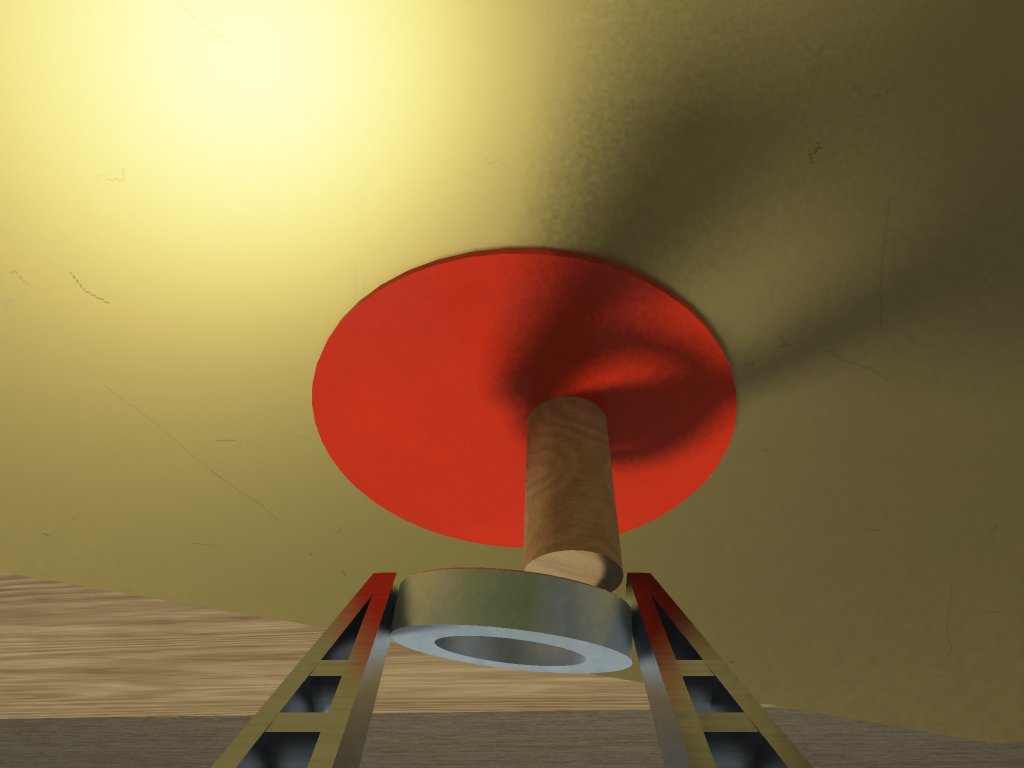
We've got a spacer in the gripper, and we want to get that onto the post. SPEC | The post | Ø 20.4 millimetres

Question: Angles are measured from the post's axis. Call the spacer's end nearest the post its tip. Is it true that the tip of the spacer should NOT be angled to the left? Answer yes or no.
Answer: no
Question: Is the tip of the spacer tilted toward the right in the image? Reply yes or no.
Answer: yes
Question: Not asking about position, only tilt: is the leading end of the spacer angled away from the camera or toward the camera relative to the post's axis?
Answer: toward
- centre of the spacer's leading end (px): [514, 601]
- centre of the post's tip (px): [572, 577]
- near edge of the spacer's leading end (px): [506, 568]
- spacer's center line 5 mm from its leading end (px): [512, 628]
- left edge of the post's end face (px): [522, 576]
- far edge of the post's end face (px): [571, 601]
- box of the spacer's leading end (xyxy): [400, 567, 631, 627]
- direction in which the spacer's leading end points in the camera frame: [0.10, -0.83, 0.54]
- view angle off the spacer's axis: 77°
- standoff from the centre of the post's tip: 5.7 mm
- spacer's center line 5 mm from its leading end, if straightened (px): [513, 626]
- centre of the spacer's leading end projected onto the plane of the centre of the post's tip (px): [515, 575]
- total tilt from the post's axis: 14°
